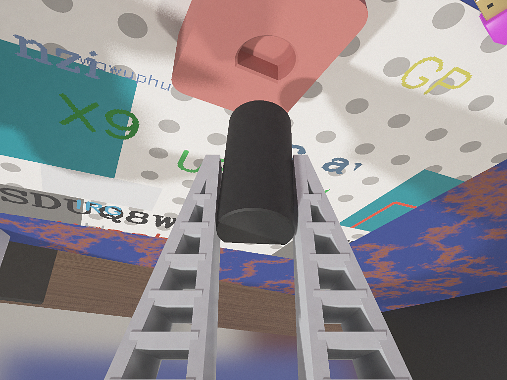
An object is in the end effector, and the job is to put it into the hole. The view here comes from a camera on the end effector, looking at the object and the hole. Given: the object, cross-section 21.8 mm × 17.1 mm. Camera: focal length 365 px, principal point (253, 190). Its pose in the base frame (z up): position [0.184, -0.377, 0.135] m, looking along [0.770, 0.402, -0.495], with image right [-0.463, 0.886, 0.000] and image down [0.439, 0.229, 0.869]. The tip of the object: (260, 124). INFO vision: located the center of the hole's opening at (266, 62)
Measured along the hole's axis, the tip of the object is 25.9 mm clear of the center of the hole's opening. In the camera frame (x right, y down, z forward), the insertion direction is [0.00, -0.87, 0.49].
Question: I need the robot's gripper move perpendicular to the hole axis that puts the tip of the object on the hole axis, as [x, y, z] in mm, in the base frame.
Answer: [-5.5, 0.0, 0.0]

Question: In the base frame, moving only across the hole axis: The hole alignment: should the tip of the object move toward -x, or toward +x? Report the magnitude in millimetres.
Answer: -x, 6 mm

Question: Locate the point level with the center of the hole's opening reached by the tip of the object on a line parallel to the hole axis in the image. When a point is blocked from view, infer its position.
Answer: (259, 72)

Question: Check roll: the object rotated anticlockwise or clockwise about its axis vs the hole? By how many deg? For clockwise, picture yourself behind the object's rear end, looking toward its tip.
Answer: Anticlockwise, 28°

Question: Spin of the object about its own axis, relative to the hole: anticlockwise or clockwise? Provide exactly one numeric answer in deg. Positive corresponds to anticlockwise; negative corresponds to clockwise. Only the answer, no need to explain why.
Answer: 28

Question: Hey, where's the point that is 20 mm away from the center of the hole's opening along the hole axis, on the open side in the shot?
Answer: (267, 102)

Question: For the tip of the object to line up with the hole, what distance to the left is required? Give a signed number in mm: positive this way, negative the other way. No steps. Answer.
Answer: -3

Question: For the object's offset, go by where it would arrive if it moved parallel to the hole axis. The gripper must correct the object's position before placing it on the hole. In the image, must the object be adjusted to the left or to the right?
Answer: To the right

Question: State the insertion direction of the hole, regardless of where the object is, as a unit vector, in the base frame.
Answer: [0.00, 0.00, -1.00]

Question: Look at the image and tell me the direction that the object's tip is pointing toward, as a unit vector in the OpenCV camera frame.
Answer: [0.04, -0.77, 0.63]

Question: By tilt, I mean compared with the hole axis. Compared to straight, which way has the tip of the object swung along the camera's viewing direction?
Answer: Away from the camera

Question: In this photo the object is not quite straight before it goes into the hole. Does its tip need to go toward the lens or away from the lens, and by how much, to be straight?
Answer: Toward the lens, 10°

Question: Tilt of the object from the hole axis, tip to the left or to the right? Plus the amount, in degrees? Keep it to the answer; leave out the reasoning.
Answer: Right, 2°

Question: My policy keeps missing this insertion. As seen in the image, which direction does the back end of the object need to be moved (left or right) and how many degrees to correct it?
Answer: Right, 2 degrees

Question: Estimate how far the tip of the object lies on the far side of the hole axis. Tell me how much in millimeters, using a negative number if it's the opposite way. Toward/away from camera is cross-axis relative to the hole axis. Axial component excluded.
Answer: 5

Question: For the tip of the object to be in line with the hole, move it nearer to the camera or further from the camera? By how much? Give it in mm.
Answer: Nearer, 5 mm
